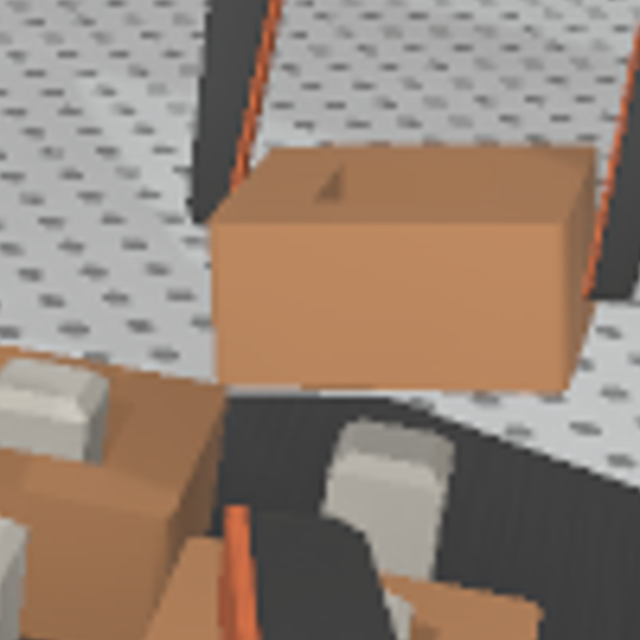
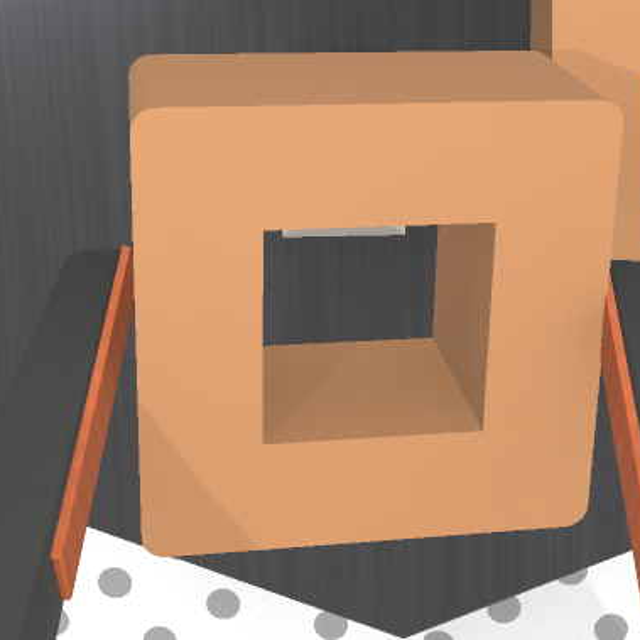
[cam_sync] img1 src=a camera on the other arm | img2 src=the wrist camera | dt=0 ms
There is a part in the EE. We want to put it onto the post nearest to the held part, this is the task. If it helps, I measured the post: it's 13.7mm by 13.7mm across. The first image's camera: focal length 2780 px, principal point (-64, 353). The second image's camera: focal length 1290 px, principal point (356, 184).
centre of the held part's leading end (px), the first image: (413, 341)
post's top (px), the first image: (395, 442)
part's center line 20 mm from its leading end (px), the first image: (409, 181)
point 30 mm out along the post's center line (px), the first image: (431, 214)
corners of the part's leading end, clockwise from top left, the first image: (280, 295), (600, 298), (567, 395), (212, 387)
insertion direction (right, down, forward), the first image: [-0.08, 0.91, 0.41]
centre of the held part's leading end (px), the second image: (340, 252)
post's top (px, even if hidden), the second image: (342, 179)
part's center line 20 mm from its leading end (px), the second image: (377, 335)
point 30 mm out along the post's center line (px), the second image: (333, 256)
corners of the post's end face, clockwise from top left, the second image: (295, 136), (385, 135), (387, 222), (298, 224)
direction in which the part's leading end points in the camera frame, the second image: [-0.17, -0.31, 0.94]
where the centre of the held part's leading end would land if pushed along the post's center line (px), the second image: (343, 223)
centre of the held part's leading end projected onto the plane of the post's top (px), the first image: (399, 426)
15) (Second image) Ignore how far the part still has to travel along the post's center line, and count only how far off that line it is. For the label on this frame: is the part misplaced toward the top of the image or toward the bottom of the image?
Bottom
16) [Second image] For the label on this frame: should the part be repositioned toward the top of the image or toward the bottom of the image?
Top
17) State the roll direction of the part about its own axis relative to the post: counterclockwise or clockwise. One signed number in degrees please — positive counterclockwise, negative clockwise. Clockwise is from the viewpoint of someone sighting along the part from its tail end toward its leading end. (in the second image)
-2
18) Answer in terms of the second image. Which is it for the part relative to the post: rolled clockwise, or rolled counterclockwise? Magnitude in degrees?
clockwise, 2°
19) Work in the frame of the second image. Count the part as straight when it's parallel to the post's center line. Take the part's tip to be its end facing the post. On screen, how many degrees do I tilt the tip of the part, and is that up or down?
5°, down
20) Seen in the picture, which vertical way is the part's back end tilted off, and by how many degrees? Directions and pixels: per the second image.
Down, 5°
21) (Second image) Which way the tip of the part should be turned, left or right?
It should be turned to the right.
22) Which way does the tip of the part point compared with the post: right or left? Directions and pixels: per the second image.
Left
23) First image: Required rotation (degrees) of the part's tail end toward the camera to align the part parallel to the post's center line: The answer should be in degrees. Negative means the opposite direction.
6
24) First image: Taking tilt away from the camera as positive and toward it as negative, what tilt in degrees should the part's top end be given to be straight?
-6°
